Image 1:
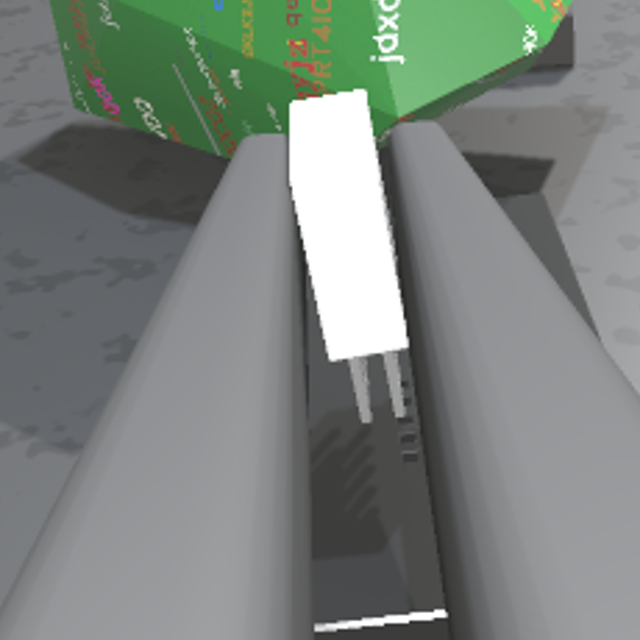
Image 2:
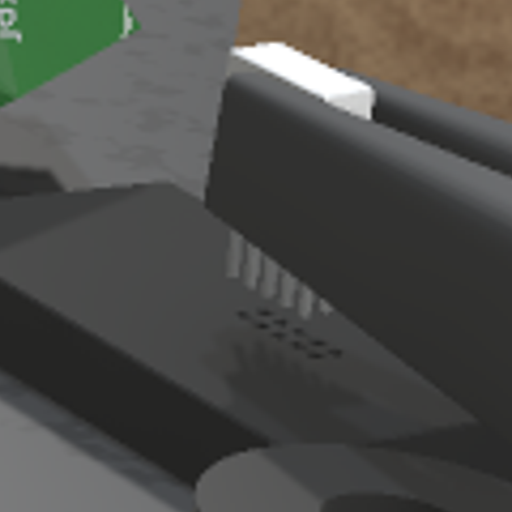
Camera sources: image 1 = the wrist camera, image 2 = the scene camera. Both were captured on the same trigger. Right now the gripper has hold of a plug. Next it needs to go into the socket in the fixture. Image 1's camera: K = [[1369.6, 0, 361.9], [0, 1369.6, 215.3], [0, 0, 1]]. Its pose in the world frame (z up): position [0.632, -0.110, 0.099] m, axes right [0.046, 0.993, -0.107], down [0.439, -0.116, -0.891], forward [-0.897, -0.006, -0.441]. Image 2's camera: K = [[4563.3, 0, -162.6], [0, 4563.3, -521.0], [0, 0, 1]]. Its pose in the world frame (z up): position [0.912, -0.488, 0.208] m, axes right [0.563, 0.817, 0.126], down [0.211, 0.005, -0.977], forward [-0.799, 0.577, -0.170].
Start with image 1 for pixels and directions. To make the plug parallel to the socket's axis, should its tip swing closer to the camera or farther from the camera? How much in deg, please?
0°
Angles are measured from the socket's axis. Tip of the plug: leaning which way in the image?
Right
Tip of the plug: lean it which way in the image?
Left
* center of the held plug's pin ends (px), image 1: (379, 379)
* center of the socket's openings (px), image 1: (420, 416)
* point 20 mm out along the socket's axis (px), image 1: (403, 258)
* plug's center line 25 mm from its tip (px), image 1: (337, 172)
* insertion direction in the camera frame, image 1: [0.11, 0.89, 0.44]
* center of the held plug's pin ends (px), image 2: (278, 293)
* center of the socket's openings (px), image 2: (289, 333)
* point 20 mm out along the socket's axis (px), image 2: (311, 183)
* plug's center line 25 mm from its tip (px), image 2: (297, 105)
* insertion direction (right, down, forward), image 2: [-0.13, 0.98, 0.17]
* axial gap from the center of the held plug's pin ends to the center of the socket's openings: 6 mm
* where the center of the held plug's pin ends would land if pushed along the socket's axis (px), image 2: (271, 340)
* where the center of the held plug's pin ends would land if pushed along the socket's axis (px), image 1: (385, 427)
